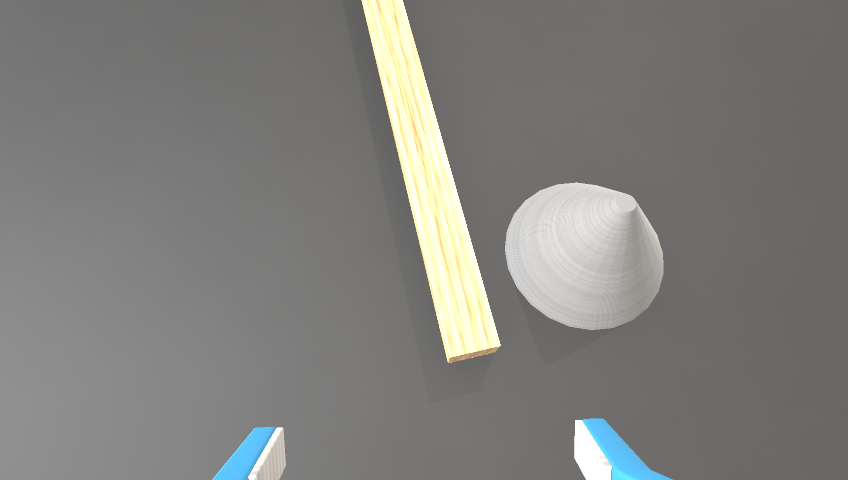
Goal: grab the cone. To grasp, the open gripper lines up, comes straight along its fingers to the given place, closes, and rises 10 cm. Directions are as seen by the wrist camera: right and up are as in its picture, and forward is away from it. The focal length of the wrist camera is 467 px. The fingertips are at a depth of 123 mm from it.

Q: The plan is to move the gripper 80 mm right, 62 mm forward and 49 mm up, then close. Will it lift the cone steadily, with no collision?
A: No
